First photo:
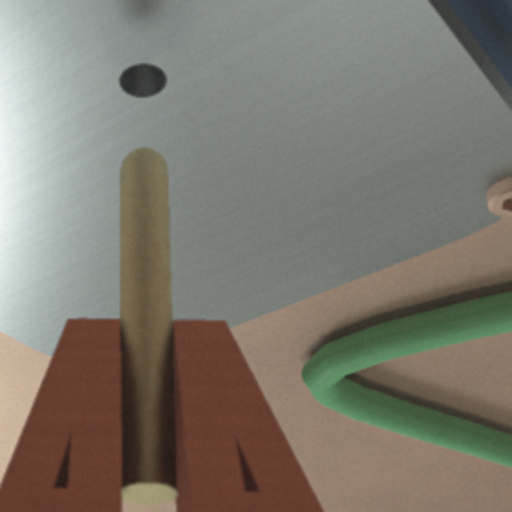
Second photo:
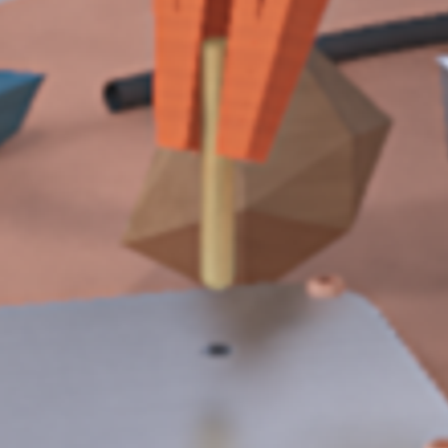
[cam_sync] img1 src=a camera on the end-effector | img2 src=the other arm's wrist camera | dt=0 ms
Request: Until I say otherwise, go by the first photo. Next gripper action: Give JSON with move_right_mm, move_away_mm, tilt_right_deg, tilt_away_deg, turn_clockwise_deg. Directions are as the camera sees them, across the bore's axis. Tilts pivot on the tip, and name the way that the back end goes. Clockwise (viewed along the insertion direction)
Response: {"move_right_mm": 0.0, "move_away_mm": 0.0, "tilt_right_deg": 0, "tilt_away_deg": 0, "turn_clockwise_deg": 0}
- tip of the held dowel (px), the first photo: [143, 153]
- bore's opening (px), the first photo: [143, 81]
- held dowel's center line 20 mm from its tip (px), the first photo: [146, 360]
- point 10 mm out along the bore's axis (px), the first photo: [143, 168]
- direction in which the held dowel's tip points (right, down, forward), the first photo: [0.02, -0.86, 0.51]
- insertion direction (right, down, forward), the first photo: [0.03, -0.86, 0.52]
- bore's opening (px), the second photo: [217, 350]
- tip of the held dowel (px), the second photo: [217, 287]
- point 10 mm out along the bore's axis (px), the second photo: [217, 275]
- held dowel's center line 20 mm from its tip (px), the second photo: [218, 130]
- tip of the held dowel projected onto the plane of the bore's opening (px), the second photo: [217, 350]
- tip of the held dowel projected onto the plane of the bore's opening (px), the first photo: [143, 80]
